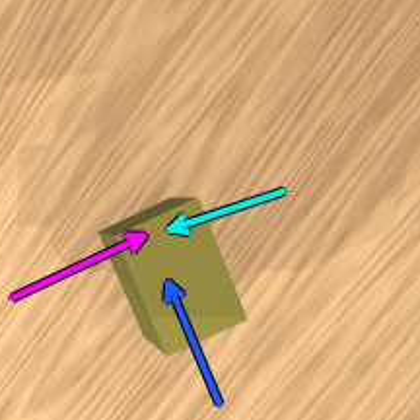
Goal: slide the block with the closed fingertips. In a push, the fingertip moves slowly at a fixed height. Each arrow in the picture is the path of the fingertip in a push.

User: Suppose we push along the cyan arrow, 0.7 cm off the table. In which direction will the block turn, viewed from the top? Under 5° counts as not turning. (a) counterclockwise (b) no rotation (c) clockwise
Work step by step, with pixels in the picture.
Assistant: The push goes from [282, 191] to [170, 229].
In the picture, it goes mostly left.
The center of mass is at [168, 273]. Projected to the push's height, it's at [160, 270].
The push's line passes above the center of mass.
Pushing left, above the center of mass, turns it counterclockwise.
Answer: a
